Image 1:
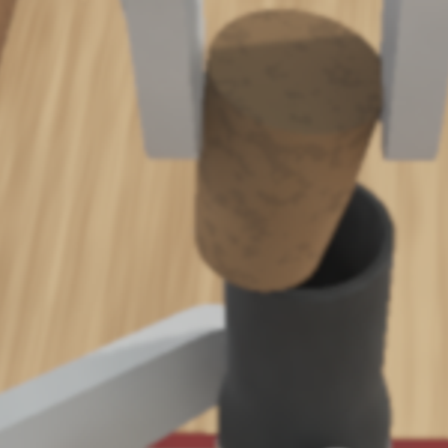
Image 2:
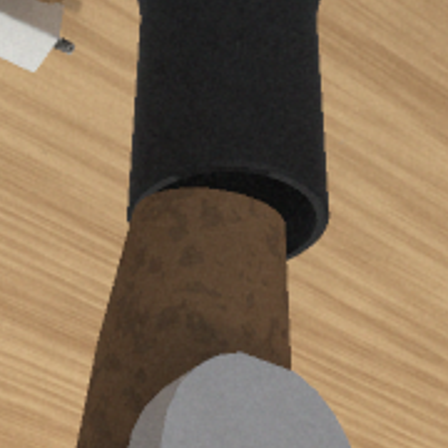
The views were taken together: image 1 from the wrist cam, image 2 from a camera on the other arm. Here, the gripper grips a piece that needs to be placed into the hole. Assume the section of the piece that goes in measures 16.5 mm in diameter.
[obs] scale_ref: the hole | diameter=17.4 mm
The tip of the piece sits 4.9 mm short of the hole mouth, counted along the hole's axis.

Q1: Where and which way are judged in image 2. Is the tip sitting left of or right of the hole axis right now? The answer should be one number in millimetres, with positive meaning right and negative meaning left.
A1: -2

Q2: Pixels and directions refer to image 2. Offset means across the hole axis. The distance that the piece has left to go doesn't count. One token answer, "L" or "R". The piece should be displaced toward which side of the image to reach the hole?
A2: R

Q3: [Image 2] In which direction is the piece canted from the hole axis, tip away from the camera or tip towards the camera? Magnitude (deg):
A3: 8° towards

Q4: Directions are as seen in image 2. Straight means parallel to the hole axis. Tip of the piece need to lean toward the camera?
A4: No

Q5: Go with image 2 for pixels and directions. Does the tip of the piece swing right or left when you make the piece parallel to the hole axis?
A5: Left

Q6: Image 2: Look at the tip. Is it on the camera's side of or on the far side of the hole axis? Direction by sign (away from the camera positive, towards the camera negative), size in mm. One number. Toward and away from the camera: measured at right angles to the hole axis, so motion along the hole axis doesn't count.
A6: -8
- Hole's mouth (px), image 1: [308, 230]
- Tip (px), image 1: [257, 240]
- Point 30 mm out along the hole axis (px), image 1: [312, 24]
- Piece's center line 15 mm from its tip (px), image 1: [281, 142]
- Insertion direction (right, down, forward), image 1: [-0.01, 0.66, 0.75]
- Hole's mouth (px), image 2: [228, 222]
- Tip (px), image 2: [209, 221]
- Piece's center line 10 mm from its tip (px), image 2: [197, 328]
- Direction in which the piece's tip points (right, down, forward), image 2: [0.07, -0.84, 0.54]
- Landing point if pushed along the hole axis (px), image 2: [209, 176]
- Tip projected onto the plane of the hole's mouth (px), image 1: [258, 270]
